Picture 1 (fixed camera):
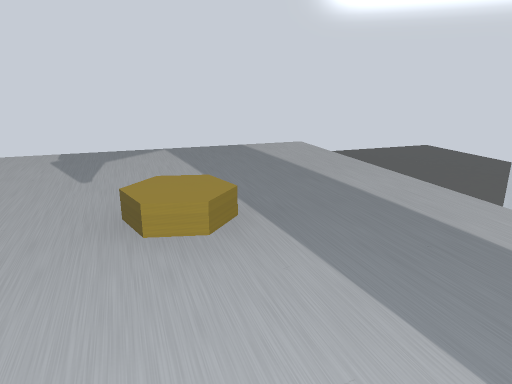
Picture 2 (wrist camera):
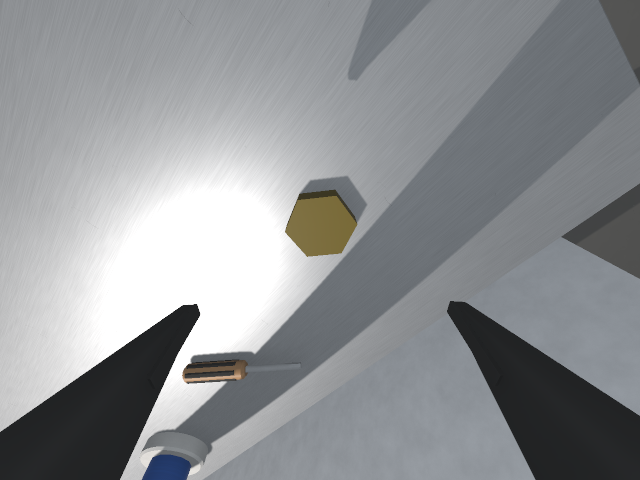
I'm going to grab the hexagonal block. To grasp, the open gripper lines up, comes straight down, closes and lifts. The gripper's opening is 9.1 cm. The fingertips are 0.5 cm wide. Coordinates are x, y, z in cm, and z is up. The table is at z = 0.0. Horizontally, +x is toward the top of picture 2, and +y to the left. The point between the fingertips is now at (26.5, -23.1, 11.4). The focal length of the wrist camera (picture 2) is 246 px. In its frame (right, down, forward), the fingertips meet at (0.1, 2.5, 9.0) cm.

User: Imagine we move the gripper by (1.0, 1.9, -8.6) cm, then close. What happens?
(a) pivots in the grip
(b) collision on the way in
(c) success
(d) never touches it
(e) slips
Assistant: d

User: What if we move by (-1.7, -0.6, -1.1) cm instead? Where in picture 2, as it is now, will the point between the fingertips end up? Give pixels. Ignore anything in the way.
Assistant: (335, 318)

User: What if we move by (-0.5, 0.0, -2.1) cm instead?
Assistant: (323, 282)

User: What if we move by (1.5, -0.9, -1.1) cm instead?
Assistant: (346, 255)

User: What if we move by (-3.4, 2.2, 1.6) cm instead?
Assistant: (265, 407)
